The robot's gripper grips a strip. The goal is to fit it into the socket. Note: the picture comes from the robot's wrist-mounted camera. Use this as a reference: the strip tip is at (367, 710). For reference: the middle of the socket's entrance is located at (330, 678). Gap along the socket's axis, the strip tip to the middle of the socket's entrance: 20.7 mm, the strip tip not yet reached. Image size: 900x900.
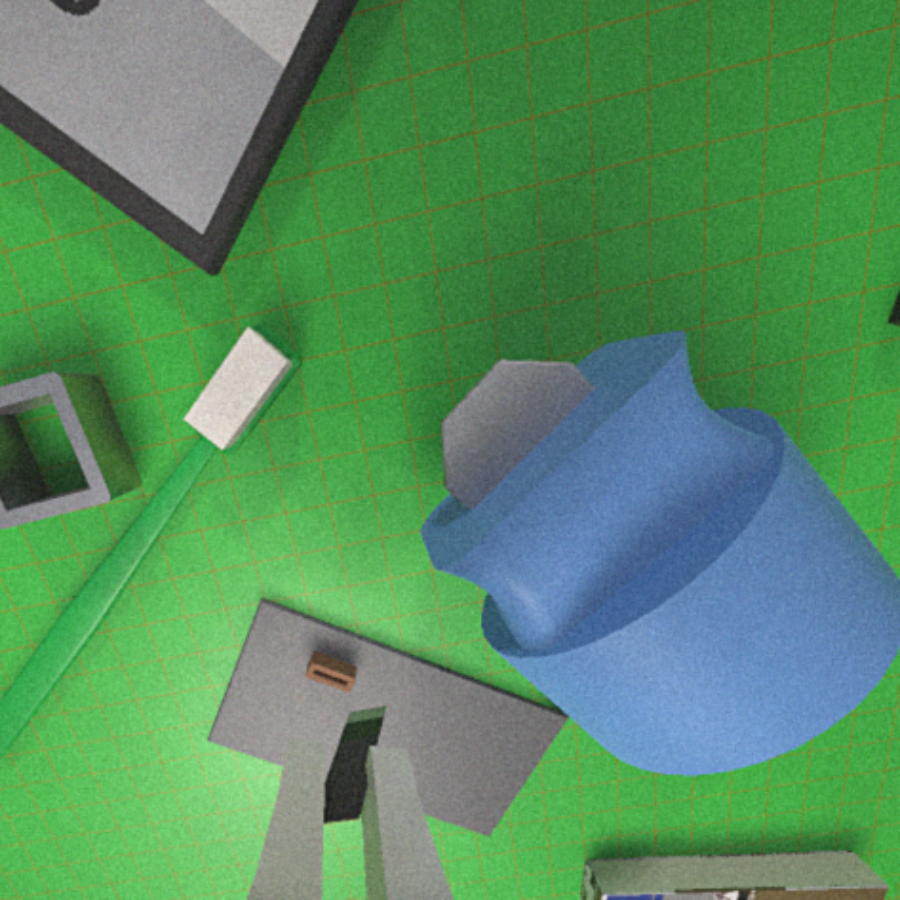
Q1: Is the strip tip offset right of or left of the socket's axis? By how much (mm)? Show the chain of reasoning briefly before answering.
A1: Leading end at (367, 710), socket at (330, 678)
Gap along the axis ≈ 20.7 mm
Pushed straight in, it lands at (367, 658)
Its miss has a component of 35.3 px right
Scale that way ≈ 4.18 px/mm
Offset = 35.3 / 4.18 = 8.4 mm
So: Right, 8.4 mm
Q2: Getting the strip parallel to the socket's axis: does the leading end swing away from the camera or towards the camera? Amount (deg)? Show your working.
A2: If it were straight, the strip would be seen about 35° from end-on
It's seen about 33° from end-on
Its rear end leans 35 - 33 = 2° towards the camera, so its leading end points away from the camera
So: Towards, 2 deg
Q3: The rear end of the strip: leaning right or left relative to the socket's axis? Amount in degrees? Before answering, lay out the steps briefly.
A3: Leading end at (367, 710)
30 mm back along its center line: (334, 820)
If it were straight, that would be at (369, 831)
The difference has a component of 34.9 px left
At about 6.89 px/mm, that's 34.9 / 6.89 = 5.1 mm
Its rear end leans asin(5.1 / 30) = 10° that way, so its leading end points right
So: Left, 10 deg
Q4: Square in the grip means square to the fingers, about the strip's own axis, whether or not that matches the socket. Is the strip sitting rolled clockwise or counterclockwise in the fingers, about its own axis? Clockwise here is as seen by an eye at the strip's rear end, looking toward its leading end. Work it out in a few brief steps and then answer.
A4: Across its leading end, its midline runs from (349, 713) to (386, 706)
Square in the fingers, that would run from (348, 705) to (386, 714)
So it's rolled about 26° counterclockwise
So: Counterclockwise
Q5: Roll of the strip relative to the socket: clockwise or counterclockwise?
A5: Counterclockwise
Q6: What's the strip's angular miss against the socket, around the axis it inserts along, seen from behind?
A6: 41 degrees counterclockwise
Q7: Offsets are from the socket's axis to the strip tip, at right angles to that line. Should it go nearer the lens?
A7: No
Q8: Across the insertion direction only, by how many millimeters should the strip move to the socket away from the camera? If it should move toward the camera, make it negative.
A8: +5.8 mm
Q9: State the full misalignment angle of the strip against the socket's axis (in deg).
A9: 10 deg
